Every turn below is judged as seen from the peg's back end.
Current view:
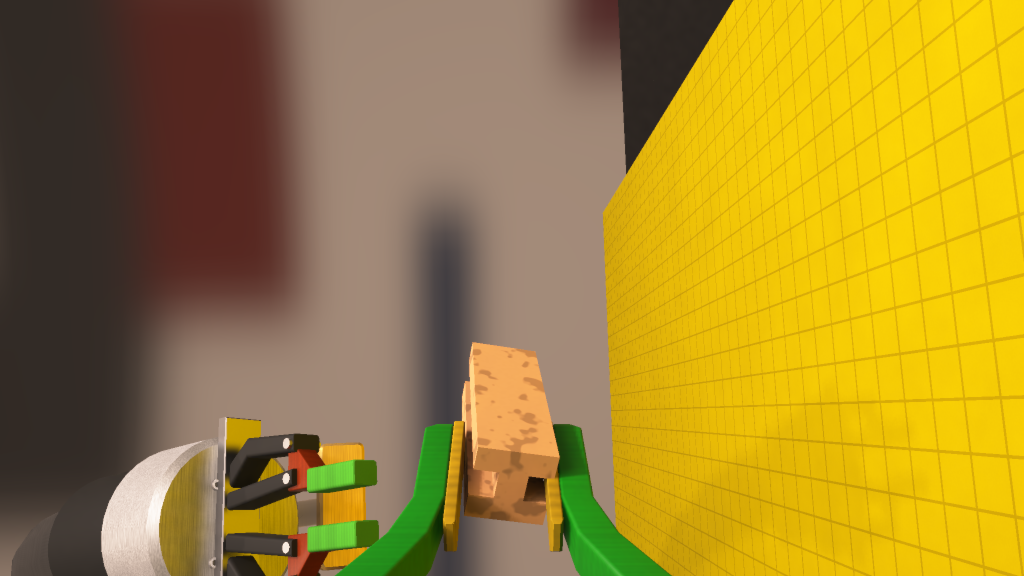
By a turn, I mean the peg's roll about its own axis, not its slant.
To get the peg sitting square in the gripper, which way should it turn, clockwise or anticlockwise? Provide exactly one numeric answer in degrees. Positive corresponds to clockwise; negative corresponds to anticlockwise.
-11
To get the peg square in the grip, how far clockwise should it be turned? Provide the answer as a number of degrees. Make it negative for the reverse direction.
-11
